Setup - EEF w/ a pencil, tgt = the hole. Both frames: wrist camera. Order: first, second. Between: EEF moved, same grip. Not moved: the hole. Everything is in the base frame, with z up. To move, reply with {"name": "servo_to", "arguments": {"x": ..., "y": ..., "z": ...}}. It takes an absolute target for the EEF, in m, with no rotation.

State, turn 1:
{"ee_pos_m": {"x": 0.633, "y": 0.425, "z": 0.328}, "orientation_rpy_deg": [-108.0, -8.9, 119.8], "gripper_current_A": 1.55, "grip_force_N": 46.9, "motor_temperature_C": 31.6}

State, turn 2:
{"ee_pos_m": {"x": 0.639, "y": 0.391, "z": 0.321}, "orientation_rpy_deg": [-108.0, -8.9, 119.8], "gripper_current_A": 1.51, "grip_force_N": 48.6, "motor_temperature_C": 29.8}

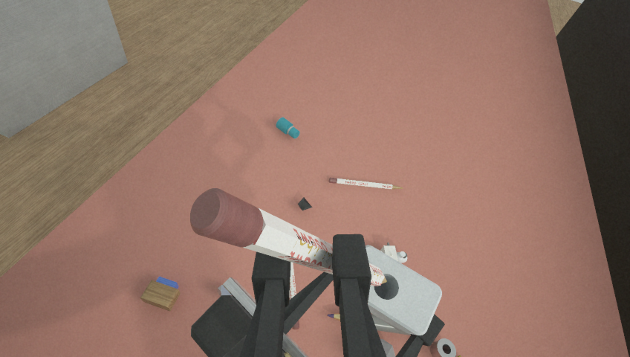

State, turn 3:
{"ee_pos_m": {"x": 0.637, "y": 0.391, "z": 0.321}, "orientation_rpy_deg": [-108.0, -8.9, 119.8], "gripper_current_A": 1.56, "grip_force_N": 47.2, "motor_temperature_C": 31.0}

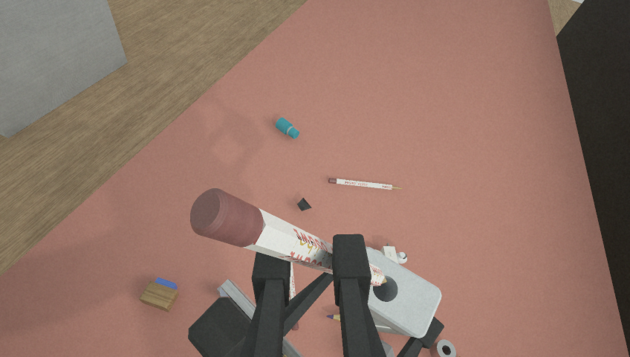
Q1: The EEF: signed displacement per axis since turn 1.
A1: {"x": 0.004, "y": -0.034, "z": -0.007}
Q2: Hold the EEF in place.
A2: {"name": "servo_to", "arguments": {"x": 0.637, "y": 0.391, "z": 0.321}}
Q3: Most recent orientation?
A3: [-108.0, -8.9, 119.8]
